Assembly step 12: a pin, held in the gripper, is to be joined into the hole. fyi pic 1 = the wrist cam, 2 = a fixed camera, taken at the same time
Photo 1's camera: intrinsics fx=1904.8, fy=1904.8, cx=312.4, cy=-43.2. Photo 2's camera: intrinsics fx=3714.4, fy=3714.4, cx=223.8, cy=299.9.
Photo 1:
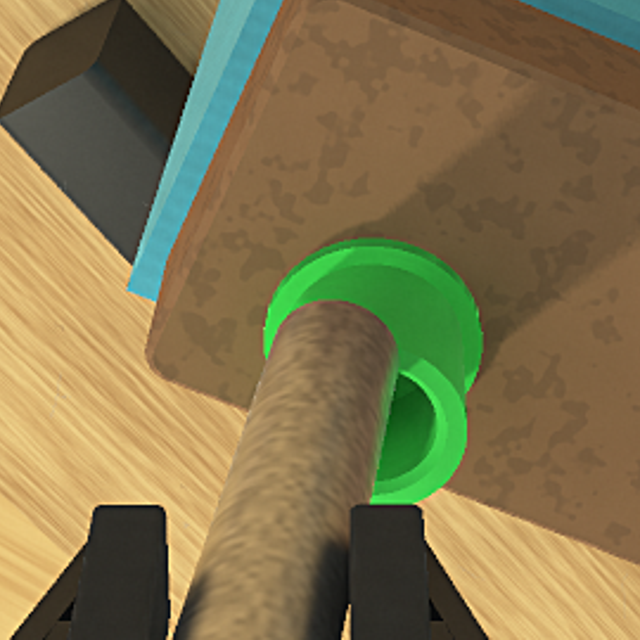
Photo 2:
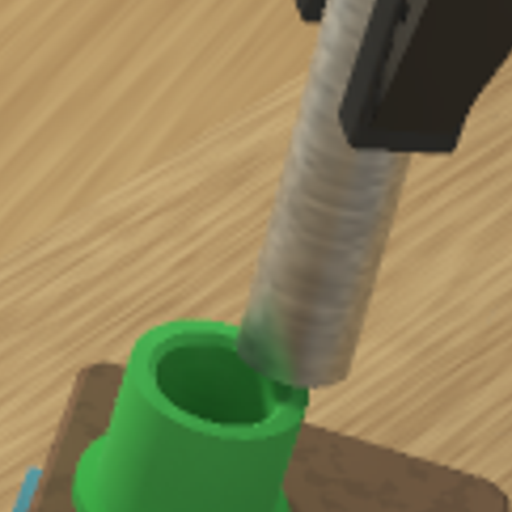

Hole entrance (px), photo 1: [370, 429]
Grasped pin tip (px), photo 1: [335, 356]
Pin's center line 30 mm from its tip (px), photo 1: [281, 552]
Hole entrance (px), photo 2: [219, 378]
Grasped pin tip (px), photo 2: [293, 354]
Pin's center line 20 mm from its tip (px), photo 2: [340, 185]
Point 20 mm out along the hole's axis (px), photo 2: [268, 219]
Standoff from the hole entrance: 0.8 mm
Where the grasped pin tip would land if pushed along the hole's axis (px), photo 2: [291, 360]
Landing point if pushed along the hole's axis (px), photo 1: [335, 352]
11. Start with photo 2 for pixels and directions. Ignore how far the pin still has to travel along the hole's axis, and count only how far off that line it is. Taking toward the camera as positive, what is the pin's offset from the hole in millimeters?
-6.3 mm
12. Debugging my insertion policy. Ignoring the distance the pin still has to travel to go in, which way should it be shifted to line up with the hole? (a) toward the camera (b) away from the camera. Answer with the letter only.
a
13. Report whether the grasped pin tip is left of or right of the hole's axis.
Right
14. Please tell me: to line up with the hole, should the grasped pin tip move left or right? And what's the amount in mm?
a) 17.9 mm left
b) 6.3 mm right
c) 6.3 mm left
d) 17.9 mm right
c
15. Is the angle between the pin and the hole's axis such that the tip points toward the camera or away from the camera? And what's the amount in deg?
Toward, 6°
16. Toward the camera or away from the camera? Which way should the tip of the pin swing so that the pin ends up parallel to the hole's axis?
Away
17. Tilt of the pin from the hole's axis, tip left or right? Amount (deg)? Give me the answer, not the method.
Right, 2°
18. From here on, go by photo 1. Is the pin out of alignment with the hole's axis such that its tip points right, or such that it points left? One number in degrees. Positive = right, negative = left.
+6
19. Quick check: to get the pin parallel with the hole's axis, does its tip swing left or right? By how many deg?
Left, 6°
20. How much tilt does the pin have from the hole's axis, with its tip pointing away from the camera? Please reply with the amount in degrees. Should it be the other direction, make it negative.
0
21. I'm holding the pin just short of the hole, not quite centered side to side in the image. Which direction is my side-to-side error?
Leftward.
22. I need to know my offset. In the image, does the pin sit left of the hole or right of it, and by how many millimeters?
Left of it, 3.6 mm
